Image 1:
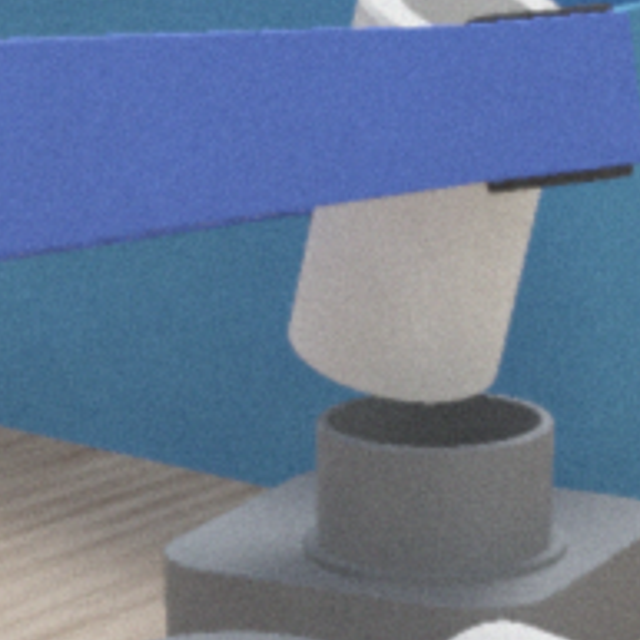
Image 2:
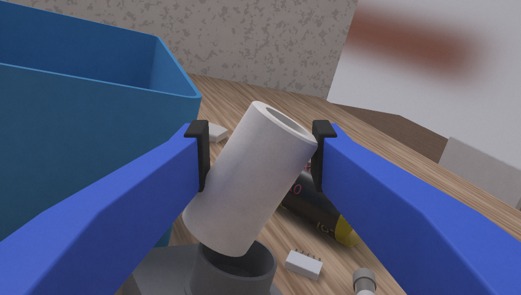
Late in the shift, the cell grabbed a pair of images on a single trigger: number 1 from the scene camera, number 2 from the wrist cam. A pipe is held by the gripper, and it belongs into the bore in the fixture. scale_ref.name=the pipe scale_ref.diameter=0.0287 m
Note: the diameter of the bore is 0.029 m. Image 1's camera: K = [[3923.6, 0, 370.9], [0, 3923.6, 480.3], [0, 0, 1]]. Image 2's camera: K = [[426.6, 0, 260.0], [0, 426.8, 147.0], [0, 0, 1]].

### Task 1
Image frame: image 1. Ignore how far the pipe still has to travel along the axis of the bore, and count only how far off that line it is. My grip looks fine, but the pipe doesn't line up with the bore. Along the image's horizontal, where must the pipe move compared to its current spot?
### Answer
To the right of it.

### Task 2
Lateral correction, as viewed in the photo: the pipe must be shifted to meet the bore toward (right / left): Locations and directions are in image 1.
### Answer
Right

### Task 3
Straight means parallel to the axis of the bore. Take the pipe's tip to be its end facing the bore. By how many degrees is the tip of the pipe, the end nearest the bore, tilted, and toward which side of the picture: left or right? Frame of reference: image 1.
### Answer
12° to the left

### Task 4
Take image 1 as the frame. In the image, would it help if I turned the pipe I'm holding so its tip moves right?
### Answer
Yes

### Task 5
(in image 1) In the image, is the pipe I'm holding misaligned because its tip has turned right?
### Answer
No

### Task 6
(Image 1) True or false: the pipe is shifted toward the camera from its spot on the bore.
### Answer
False

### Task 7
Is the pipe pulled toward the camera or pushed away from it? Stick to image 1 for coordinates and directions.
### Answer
pushed

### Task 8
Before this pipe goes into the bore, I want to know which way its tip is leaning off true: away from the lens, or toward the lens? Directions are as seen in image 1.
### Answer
Away from the lens

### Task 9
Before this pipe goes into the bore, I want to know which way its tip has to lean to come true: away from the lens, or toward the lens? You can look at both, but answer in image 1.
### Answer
Toward the lens

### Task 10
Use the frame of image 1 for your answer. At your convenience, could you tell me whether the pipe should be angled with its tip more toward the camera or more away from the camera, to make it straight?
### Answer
Toward
